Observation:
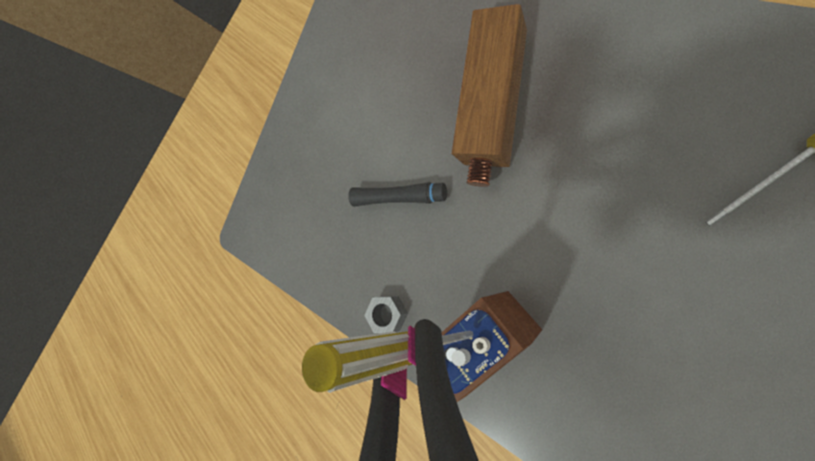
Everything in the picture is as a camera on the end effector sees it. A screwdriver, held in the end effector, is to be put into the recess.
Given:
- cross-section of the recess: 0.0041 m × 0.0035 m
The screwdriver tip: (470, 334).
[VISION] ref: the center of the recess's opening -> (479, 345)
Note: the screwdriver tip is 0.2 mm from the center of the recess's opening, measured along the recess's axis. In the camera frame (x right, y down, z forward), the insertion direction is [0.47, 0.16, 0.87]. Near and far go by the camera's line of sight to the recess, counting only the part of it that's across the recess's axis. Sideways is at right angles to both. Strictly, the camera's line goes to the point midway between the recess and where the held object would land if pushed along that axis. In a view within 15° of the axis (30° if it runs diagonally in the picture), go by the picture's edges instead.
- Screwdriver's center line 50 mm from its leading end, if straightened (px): (425, 344)
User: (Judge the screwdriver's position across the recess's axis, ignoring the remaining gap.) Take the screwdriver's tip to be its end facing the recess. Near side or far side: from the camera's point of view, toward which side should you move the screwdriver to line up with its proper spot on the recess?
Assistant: Near side
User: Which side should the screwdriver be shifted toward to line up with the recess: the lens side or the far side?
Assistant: the lens side
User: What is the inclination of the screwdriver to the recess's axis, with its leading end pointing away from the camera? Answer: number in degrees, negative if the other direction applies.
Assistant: -1
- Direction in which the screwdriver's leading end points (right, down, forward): [0.48, 0.15, 0.86]
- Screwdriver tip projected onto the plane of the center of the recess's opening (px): (470, 334)
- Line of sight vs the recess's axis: 19 degrees
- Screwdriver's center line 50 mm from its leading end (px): (423, 344)
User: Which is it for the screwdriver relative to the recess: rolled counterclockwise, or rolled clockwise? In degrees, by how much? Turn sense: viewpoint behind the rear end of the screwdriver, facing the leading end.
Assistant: Hard to tell from this view: somewhere between 13 degrees clockwise and 21 degrees counterclockwise. I'd look again from closer, or from another side.
